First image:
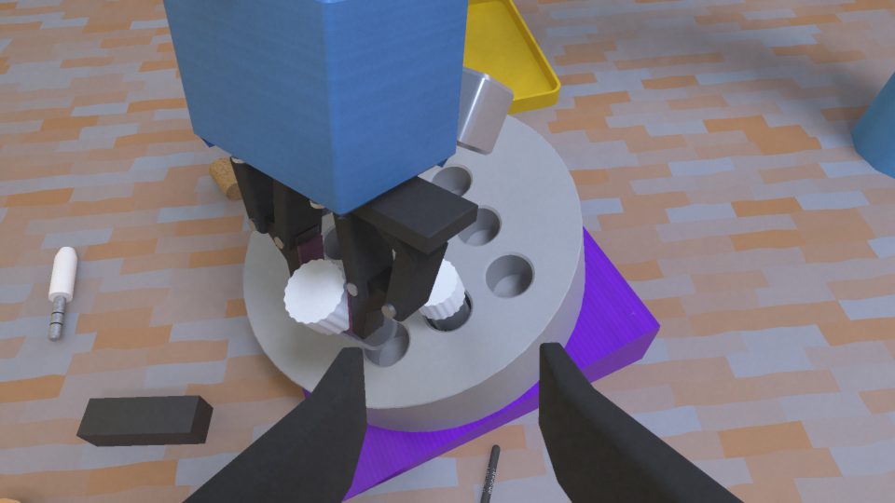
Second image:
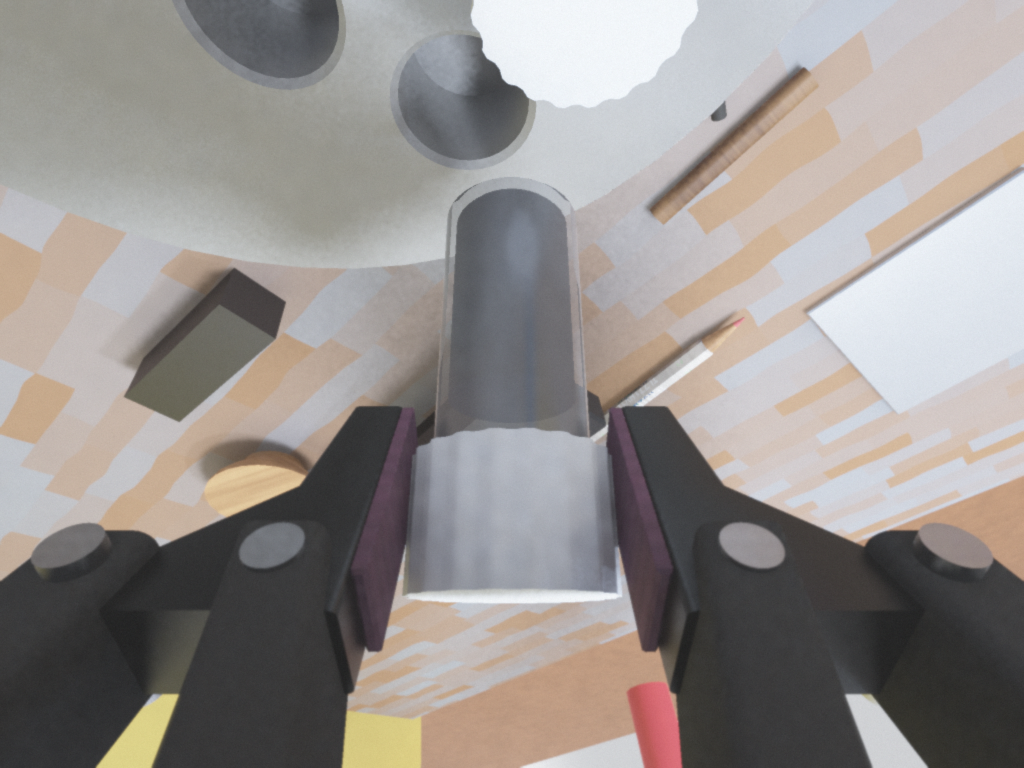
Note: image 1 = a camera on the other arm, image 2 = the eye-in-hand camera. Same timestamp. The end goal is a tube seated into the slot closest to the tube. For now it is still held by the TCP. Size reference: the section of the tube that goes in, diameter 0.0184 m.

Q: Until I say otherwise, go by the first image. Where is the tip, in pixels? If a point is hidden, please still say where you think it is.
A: (377, 329)

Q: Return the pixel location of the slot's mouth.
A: (385, 341)

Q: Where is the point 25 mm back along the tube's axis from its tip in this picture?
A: (349, 312)

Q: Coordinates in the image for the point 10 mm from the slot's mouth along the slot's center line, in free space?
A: (378, 334)

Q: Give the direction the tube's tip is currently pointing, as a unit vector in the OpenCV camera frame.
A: [0.31, 0.38, 0.87]

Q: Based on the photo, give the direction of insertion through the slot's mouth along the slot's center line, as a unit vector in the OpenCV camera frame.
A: [0.24, 0.49, 0.84]

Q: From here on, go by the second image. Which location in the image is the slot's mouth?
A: (463, 107)

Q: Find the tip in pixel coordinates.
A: (511, 220)

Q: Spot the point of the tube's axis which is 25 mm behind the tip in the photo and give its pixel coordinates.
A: (511, 377)

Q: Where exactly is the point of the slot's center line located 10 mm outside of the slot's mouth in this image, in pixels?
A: (460, 144)

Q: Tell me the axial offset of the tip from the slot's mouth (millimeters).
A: 27.3

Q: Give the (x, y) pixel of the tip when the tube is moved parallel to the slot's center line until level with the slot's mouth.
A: (511, 108)

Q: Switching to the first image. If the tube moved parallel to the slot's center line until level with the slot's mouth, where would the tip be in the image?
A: (398, 350)

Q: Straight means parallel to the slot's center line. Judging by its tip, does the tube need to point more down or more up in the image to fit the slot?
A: down

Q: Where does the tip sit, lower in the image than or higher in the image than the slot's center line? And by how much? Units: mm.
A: 5.0 mm lower

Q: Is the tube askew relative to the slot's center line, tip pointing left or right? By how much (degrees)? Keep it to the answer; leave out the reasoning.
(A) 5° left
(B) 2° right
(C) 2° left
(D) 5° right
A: D
